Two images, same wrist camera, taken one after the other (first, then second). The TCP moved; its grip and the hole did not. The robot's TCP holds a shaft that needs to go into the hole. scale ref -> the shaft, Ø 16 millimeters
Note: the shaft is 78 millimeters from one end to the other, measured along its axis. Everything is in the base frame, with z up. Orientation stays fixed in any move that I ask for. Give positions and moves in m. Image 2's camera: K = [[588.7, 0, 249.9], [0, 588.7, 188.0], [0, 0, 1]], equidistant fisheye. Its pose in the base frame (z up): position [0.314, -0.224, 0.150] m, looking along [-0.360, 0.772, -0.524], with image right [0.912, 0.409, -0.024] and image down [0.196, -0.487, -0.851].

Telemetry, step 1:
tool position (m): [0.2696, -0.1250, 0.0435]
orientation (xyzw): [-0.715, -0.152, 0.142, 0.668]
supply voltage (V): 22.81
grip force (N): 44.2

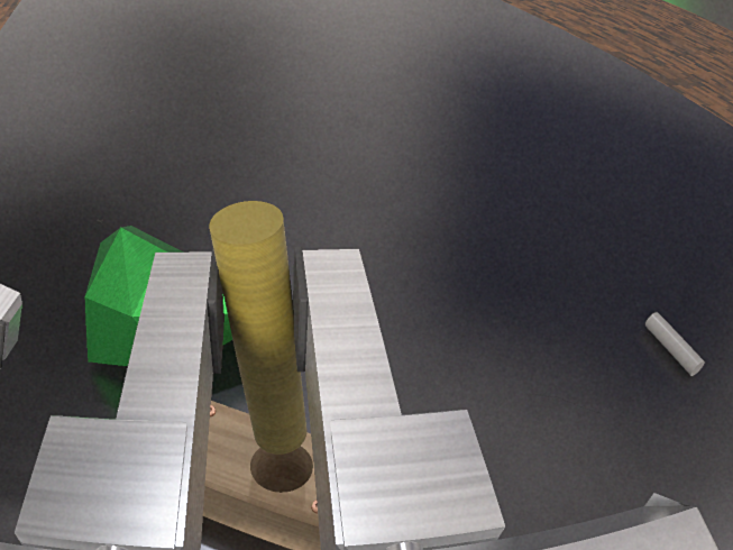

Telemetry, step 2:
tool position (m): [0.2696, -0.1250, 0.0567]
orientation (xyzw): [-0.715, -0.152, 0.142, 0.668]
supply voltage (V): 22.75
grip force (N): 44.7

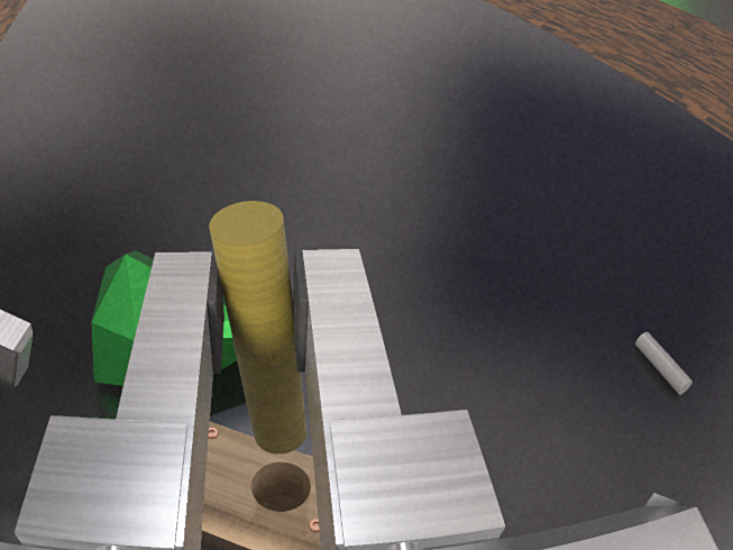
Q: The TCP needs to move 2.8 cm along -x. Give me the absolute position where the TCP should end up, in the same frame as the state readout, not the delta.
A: [0.2416, -0.1250, 0.0567]

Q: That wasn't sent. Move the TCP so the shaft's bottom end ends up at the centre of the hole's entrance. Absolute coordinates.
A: [0.2725, -0.1309, 0.0344]

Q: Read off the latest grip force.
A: 44.7 N
